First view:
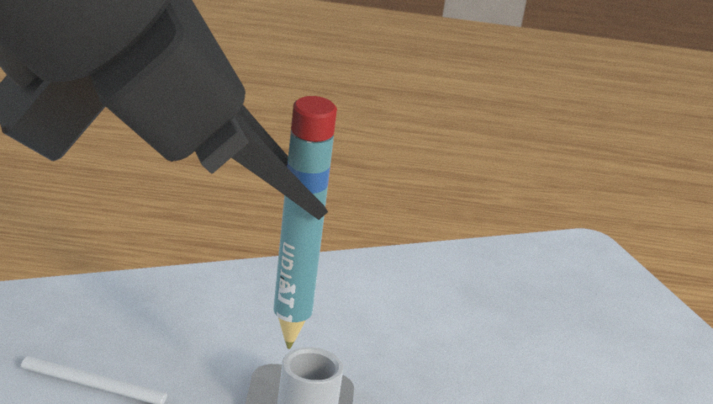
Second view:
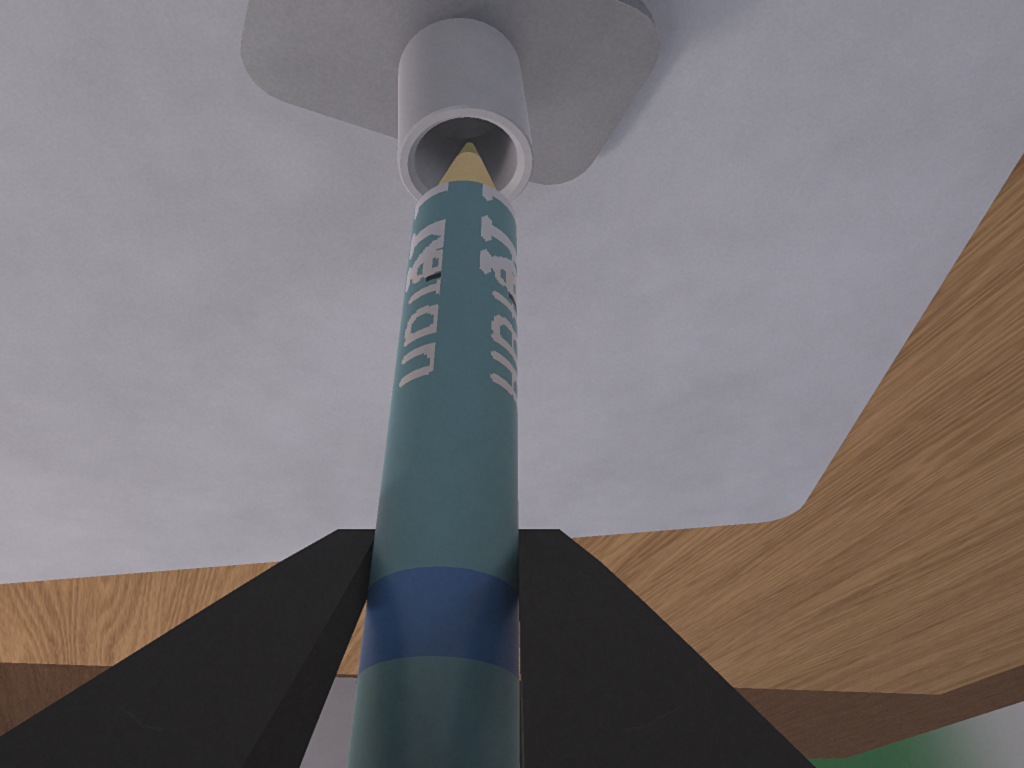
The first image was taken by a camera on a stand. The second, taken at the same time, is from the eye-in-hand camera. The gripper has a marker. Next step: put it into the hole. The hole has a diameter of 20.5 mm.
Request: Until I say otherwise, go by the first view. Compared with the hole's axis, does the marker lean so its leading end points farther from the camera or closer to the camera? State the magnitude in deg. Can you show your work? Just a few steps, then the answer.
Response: If it were straight, the marker would be seen about 55° from end-on
It's seen about 50° from end-on
Its tail end leans 55 - 50 = 5° closer to the camera, so its leading end points farther from the camera
Final answer: 5° farther
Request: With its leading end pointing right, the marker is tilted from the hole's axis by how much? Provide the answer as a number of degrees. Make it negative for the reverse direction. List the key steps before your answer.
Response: Leading end at (288, 347)
50 mm back along its center line: (299, 253)
If it were straight, that would be at (301, 247)
The difference has a component of 1.0 px left
At about 2.45 px/mm, that's 1.0 / 2.45 = 0.4 mm
Its tail end leans asin(0.4 / 50) = 0° that way
Final answer: 0
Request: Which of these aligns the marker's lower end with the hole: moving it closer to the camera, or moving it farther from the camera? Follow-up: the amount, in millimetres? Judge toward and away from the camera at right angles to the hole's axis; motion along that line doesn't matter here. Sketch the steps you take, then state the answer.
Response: The first view: leading end at (288, 347), hole at (312, 364)
The second view: leading end at (469, 146), hole at (466, 166)
Let g be the gap along the axis, d the offset away from the first view's camera, and s the offset to the right in the first view
s ≈ -11.3 mm
In the first view it looks 5.6 mm out along the axis: 0.82 g + 0.58 d + 0.01 s = 5.6
In the second view it looks 0.8 mm across the axis (right is positive): 0.91 d - 0.41 s = 0.8
Solving: g = 9.9 mm, d = -4.2 mm
Final answer: 4.2 mm farther
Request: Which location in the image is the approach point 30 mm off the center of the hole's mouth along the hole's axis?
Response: (320, 306)
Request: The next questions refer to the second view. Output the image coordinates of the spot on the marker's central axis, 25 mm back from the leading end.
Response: (464, 240)
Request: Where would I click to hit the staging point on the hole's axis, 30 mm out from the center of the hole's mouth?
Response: (474, 276)
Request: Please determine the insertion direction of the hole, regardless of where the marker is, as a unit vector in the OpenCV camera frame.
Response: [-0.08, -0.80, 0.59]
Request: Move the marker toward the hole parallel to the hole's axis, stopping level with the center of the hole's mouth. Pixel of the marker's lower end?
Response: (466, 112)
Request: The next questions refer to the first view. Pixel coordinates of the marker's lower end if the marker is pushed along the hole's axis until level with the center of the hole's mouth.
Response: (286, 366)
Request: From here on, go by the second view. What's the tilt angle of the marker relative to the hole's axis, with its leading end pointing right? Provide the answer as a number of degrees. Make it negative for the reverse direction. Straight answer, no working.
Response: 5
